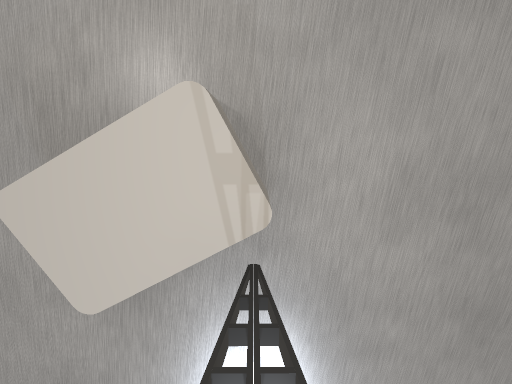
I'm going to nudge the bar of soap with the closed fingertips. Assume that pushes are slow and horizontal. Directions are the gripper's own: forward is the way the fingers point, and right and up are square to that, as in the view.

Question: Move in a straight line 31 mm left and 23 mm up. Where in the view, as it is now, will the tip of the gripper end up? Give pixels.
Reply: [185, 222]

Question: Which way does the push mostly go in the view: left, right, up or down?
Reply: left

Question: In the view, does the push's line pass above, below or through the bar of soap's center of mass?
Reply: Through it

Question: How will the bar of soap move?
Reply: It slides along with almost no turn.

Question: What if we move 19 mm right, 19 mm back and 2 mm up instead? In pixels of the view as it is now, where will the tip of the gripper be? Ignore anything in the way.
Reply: [301, 287]

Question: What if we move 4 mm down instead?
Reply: [253, 276]

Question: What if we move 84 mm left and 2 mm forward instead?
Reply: [81, 265]
